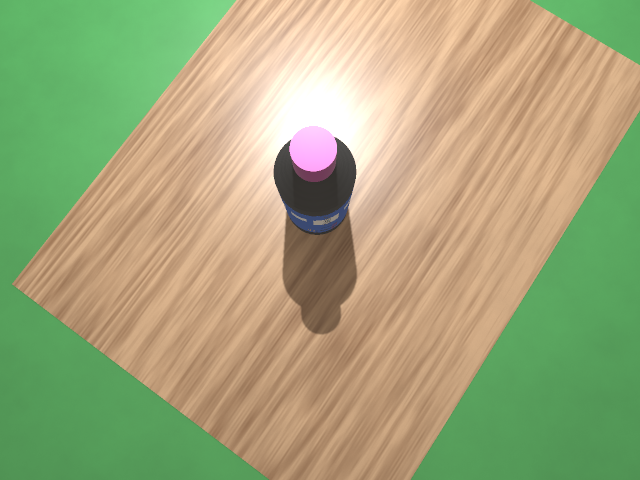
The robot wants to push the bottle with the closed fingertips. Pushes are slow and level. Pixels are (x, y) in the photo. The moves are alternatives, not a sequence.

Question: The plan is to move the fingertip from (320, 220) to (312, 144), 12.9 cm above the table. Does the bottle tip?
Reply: Yes.

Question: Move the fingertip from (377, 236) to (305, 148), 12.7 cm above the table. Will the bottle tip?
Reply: Yes
